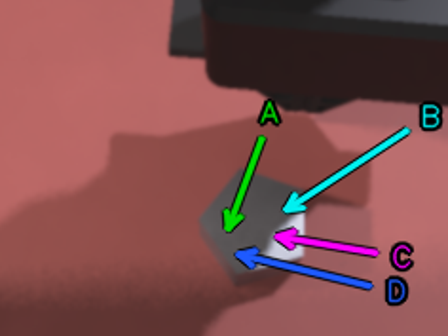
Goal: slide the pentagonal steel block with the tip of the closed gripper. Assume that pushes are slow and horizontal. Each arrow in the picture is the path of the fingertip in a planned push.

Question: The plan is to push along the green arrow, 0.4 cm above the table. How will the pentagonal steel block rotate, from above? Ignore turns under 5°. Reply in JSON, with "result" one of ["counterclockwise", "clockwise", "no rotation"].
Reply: {"result": "counterclockwise"}
